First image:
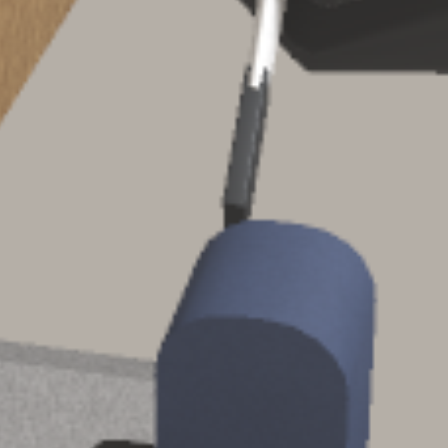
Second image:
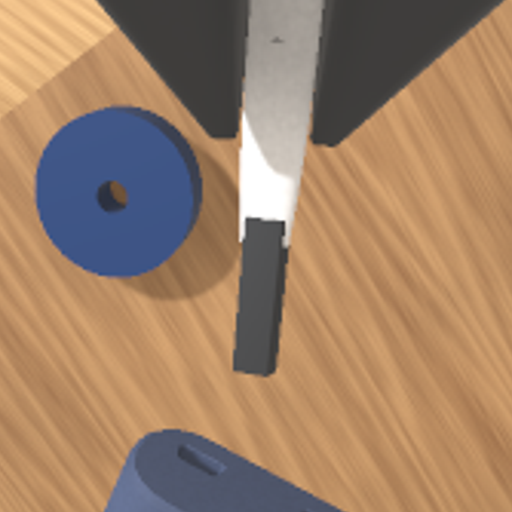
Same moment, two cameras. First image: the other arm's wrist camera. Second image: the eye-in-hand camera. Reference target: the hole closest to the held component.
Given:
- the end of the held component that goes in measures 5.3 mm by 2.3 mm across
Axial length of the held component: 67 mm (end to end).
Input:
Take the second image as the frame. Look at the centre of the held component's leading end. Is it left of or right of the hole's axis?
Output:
Right
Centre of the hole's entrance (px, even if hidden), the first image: [258, 284]
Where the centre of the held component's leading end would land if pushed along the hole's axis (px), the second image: [216, 445]
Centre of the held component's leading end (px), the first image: [235, 219]

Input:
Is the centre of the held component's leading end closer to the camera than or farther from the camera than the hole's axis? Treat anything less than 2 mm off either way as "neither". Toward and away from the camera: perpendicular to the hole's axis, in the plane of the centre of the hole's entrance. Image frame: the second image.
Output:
Farther

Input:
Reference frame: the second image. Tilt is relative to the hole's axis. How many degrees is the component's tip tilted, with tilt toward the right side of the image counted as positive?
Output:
20°

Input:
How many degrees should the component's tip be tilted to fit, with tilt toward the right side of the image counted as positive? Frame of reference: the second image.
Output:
-20°
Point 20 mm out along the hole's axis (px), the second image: [266, 324]
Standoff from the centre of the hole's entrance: 0.0116 m
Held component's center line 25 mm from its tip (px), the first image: [265, 35]
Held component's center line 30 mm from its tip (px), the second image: [276, 105]
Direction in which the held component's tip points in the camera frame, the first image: [-0.10, 0.83, -0.55]
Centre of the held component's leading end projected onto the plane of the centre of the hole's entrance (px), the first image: [209, 283]
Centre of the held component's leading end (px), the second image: [252, 371]
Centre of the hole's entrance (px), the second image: [200, 460]
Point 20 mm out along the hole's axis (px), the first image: [297, 178]
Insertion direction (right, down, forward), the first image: [-0.17, 0.59, -0.79]

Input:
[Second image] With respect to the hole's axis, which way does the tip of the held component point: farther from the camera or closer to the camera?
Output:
Closer

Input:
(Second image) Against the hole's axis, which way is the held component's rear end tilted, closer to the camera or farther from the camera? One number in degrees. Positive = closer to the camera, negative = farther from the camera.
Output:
-6

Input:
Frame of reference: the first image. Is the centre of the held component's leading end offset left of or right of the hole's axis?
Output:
Left
